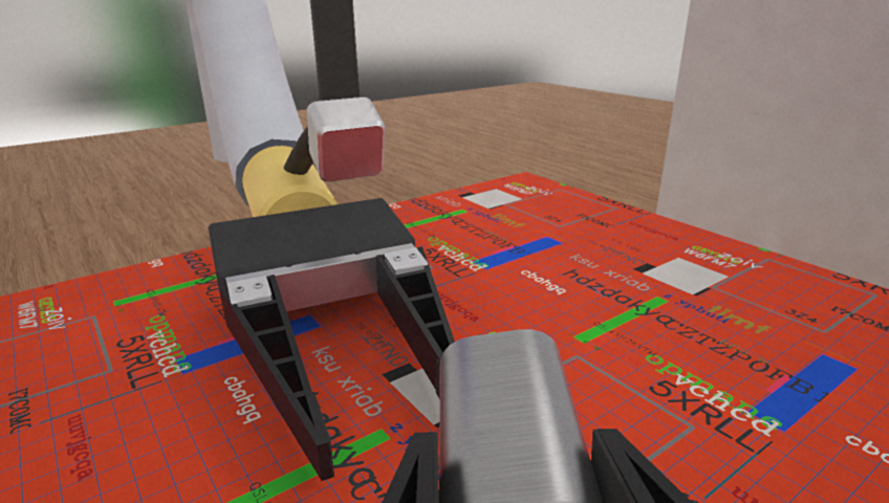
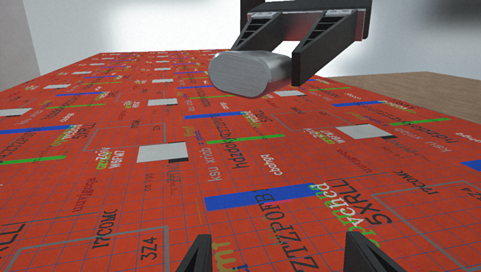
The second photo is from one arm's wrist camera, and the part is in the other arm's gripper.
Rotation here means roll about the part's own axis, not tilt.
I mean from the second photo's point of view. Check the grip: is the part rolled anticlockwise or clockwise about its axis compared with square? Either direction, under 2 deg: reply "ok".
Clockwise
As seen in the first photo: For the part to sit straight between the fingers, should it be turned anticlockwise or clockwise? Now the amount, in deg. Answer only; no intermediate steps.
9 deg clockwise
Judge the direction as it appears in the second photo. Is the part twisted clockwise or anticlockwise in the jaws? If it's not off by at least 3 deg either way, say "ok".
Clockwise
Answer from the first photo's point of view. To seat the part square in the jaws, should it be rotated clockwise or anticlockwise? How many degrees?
9 deg clockwise
